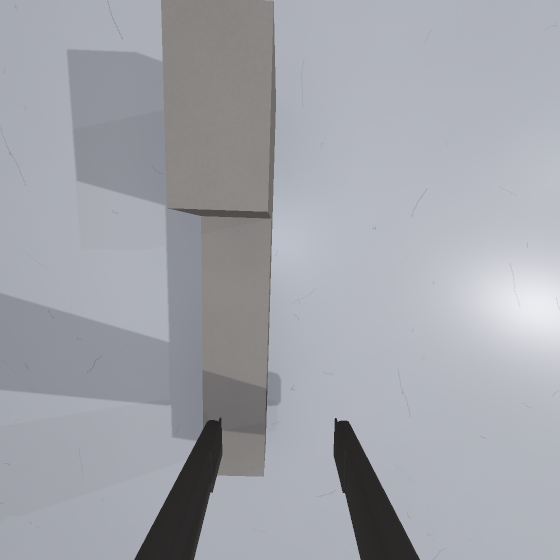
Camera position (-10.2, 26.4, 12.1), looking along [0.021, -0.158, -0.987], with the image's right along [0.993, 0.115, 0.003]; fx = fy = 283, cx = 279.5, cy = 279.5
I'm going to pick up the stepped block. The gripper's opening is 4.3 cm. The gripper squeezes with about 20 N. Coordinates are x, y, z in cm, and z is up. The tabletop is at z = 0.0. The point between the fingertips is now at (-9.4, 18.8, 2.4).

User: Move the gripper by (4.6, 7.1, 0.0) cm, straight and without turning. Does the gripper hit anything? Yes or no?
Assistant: No
